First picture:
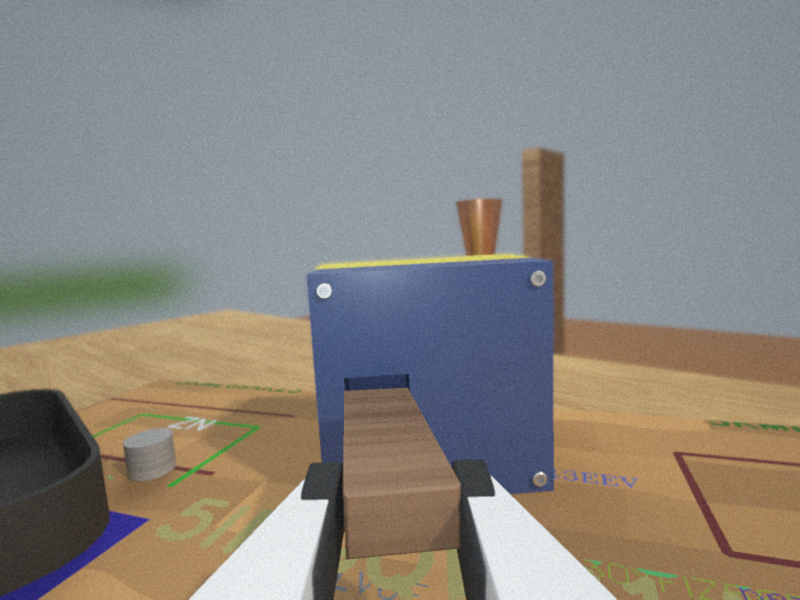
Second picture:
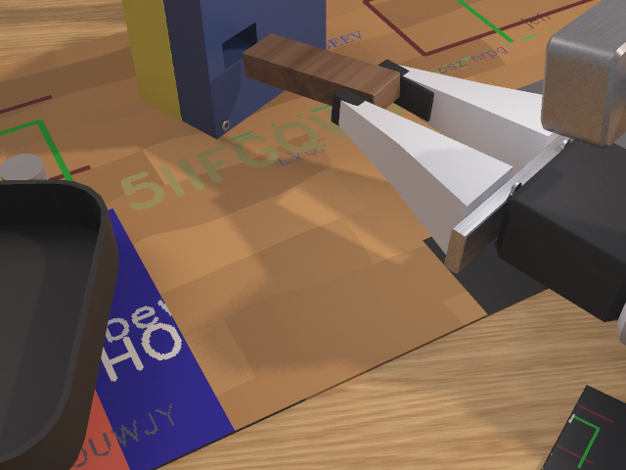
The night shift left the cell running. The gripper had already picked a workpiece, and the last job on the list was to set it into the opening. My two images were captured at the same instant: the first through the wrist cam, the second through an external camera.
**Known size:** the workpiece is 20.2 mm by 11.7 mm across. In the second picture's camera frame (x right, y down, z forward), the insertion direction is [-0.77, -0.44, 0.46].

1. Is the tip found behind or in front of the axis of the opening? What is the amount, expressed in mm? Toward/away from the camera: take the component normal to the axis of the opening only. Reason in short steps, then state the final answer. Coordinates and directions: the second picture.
The second picture: tip at [257, 54], opening at [240, 45]
The first picture: tip at [376, 407], opening at [377, 395]
Let g be the gap along the axis, d the offset away from the second picture's camera, and s the offset downward in the second picture
s ≈ 0.4 mm
In the second picture it looks 8.2 mm out along the axis: 0.8 g + 0.6 d = 8.2
In the first picture it looks -0.5 mm across the axis (right is positive): 0.76 d - 0.65 s = -0.5
Solving: g = 10.5 mm, d = -0.3 mm
Final answer: 0.3 mm in front
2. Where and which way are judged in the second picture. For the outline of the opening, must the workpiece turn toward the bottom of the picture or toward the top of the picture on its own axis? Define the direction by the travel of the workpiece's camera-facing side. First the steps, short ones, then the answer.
Across its tip, its midline runs from [255, 43] to [258, 65]
Matched to the opening, that would run from [255, 44] to [258, 64]
So it's rolled about 2° toward the top of the picture
Final answer: down
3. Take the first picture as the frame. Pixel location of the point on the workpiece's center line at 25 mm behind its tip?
[383, 434]
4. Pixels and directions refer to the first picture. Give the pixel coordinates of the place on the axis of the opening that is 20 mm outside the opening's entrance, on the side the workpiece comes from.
[378, 418]
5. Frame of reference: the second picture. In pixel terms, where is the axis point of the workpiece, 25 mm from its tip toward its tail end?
[302, 69]
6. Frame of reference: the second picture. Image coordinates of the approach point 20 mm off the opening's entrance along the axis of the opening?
[274, 61]
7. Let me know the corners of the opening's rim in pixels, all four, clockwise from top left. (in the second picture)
[221, 43], [255, 21], [257, 47], [224, 69]
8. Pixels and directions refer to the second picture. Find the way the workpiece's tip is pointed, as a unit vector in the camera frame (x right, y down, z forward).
[-0.81, -0.35, 0.47]
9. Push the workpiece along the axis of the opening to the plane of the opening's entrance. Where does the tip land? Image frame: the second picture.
[239, 46]
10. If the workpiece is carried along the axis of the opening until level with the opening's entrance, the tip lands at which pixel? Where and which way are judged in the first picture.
[376, 395]
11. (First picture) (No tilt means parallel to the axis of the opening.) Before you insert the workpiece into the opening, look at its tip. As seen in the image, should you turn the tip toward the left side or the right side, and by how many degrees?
The right side, 4 degrees
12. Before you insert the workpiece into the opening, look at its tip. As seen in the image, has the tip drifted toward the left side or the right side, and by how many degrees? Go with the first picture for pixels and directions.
The left side, 4 degrees
